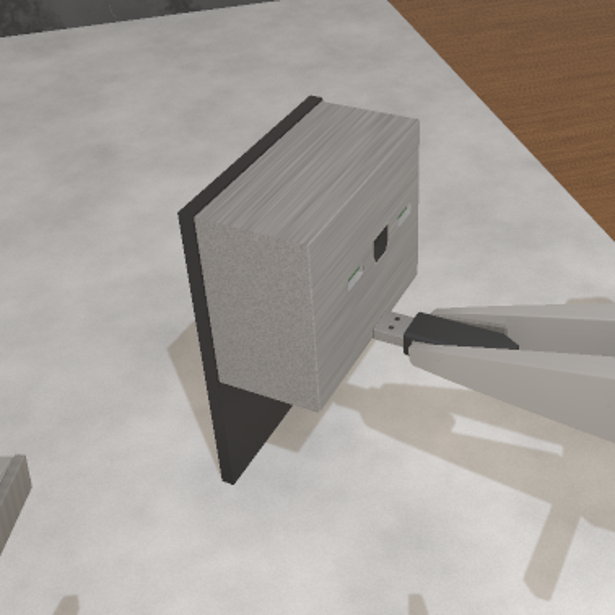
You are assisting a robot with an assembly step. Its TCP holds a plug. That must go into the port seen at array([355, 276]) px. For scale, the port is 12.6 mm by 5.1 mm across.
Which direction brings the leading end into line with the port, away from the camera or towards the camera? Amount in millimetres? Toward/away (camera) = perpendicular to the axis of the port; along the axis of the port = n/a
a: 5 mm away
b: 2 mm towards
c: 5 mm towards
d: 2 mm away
c

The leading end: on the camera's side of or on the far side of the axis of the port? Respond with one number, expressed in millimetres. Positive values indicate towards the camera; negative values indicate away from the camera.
-5

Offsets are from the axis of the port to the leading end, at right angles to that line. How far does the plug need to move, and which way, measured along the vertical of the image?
14 mm toward the top

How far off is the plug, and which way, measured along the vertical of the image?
14 mm toward the bottom

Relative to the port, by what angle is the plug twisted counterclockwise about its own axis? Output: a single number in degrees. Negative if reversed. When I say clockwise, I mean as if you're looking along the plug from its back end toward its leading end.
0
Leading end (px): x=379, y=324
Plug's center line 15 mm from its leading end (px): x=419, y=334
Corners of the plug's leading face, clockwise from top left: x=386, y=309, x=386, y=319, x=372, y=339, x=372, y=329
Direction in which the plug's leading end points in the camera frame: [-0.91, -0.24, 0.35]
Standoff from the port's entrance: 11 mm
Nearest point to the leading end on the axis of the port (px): x=384, y=284
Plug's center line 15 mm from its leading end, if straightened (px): x=419, y=334
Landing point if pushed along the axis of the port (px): x=350, y=316
